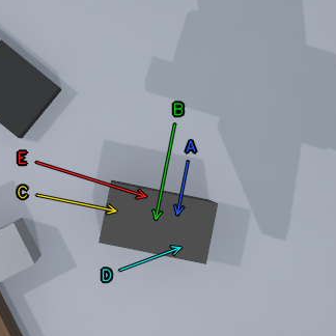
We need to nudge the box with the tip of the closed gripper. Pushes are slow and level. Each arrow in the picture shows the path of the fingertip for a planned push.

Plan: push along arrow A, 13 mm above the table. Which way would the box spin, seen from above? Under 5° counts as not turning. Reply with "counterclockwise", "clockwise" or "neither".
clockwise
